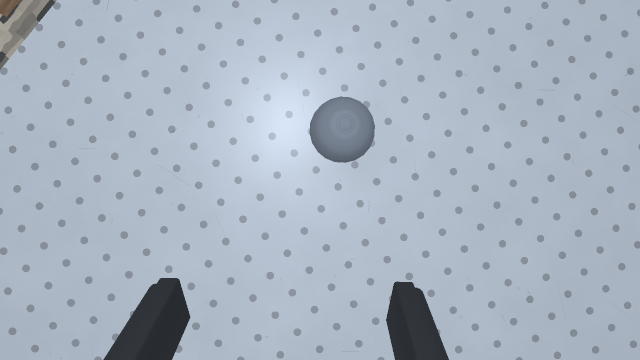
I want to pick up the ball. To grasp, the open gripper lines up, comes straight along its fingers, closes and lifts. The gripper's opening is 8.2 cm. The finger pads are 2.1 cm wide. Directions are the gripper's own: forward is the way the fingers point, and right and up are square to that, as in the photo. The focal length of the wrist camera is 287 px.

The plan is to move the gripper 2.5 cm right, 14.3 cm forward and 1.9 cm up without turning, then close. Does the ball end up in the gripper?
Yes.

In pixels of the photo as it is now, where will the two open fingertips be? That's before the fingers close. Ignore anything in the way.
(284, 133) and (385, 136)
